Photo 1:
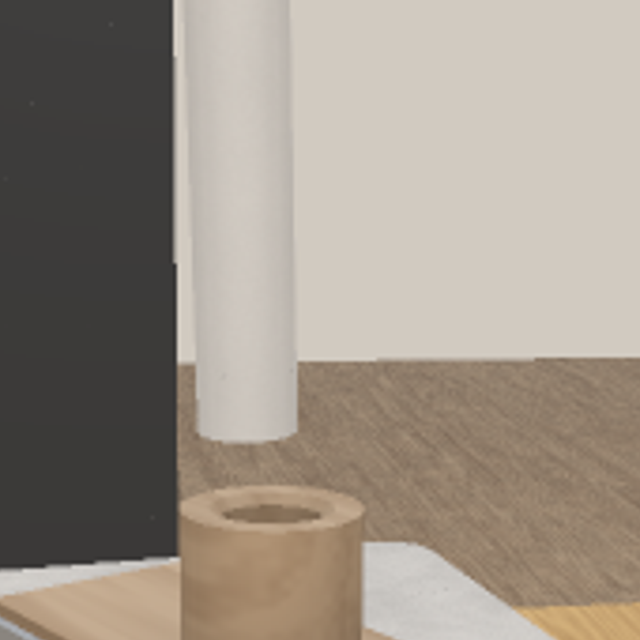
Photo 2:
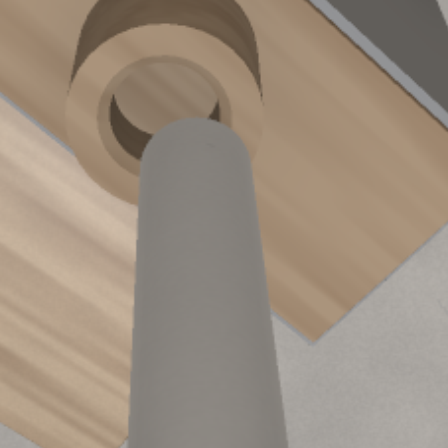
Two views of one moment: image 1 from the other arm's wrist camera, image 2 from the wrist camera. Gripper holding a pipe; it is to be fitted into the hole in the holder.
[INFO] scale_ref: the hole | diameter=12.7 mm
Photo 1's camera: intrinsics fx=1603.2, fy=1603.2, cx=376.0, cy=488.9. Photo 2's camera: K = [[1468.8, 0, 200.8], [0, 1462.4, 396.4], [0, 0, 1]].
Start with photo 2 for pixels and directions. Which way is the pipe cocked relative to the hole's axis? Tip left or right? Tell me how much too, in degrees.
1° left
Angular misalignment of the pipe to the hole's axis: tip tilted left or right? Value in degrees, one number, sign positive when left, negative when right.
1
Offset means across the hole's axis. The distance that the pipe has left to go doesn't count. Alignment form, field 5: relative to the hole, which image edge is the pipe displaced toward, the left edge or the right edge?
Right edge
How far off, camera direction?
2 mm too far from the camera.
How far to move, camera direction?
2 mm toward the camera.
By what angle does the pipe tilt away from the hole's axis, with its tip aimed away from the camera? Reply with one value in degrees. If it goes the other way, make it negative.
3
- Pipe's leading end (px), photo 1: x=247, y=430
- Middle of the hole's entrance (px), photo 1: x=272, y=507
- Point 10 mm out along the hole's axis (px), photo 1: x=272, y=427
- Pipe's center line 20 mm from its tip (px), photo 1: x=243, y=266
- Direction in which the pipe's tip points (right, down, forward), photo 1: [0.00, 0.96, 0.28]
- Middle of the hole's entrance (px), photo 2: x=164, y=120
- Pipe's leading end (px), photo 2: x=195, y=170
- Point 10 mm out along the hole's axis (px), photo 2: x=162, y=156
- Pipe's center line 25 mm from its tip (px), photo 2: x=200, y=269
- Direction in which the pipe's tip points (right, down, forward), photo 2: [-0.02, -0.51, 0.86]
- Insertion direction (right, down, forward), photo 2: [0.00, -0.55, 0.84]
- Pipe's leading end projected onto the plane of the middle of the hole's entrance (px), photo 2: x=195, y=137
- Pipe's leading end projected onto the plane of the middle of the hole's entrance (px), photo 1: x=247, y=501
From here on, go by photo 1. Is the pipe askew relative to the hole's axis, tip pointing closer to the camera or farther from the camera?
Farther
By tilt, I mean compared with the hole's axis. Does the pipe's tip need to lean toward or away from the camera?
It needs to lean toward the camera.
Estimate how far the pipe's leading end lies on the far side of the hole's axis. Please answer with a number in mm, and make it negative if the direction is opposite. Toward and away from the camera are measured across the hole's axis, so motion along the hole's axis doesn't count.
3
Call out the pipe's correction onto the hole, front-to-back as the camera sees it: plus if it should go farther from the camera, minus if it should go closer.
-3 mm
